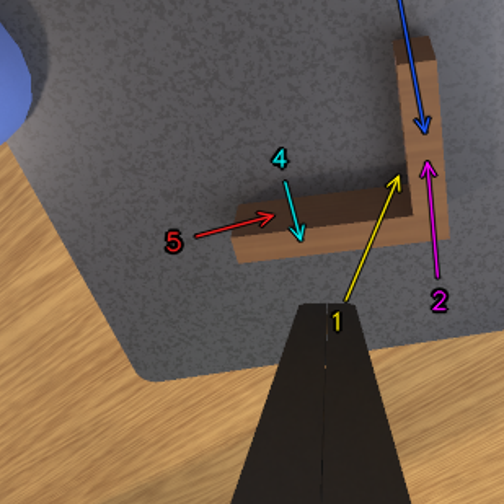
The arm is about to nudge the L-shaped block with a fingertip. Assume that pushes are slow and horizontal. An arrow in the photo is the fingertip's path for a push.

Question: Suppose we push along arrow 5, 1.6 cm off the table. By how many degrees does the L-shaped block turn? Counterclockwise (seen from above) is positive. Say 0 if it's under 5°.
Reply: 0

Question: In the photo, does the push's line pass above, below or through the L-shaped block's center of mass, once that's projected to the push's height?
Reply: Through it

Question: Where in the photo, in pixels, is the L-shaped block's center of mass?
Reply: [372, 183]

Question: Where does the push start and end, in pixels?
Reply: From [196, 236] to [272, 215]
